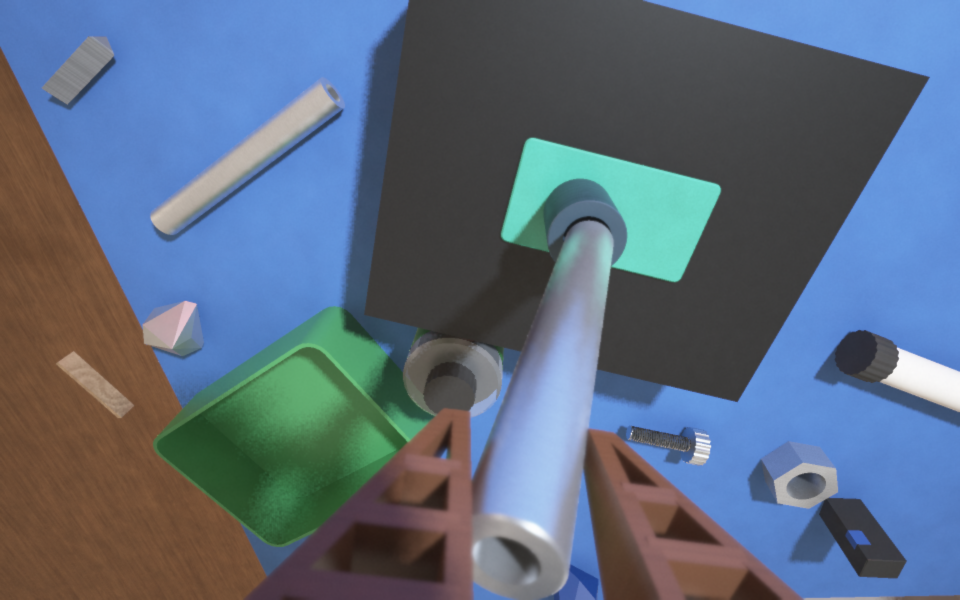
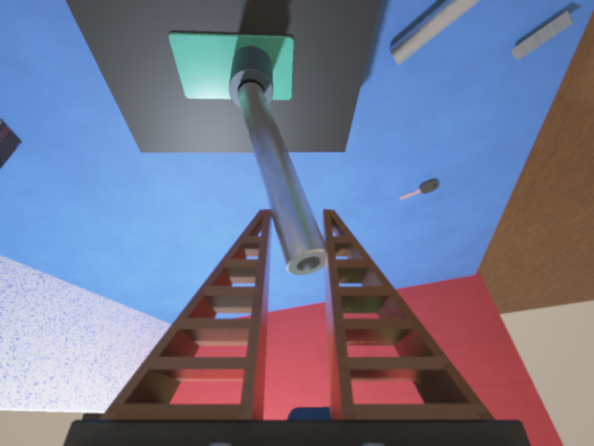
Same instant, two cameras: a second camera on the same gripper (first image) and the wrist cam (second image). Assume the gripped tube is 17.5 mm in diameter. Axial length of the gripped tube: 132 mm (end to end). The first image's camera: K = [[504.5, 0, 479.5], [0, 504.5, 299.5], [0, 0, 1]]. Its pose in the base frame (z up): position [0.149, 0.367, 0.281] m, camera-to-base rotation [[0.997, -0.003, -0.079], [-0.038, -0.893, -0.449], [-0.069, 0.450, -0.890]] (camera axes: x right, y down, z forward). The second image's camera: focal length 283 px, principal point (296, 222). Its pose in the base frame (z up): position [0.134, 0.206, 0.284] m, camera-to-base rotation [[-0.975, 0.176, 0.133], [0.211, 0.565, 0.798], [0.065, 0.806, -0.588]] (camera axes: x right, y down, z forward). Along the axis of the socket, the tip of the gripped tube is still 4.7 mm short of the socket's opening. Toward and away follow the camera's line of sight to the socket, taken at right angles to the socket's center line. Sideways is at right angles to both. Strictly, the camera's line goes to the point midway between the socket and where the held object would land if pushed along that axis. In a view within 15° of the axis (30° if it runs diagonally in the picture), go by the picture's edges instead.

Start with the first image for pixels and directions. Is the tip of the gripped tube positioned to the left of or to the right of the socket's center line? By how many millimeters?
Right, 0.1 mm
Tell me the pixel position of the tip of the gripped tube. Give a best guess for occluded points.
(588, 243)
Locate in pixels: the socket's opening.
(587, 239)
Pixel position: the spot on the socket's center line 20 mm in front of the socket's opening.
(594, 259)
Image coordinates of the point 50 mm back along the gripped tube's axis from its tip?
(573, 304)
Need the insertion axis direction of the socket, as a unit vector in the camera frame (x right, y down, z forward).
[0.07, -0.45, 0.89]
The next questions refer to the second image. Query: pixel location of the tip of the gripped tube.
(250, 96)
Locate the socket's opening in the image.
(251, 92)
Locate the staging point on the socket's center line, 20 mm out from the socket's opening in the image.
(250, 109)
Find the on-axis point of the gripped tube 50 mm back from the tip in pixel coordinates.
(266, 139)
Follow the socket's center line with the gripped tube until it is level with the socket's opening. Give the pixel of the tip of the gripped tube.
(251, 92)
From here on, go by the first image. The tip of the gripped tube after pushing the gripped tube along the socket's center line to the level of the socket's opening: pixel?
(587, 239)
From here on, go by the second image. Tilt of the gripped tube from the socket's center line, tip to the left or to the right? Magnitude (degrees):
Left, 11.1°
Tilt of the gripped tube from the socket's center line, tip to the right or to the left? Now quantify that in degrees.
Left, 11.1°
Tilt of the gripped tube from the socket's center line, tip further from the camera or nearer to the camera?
Further
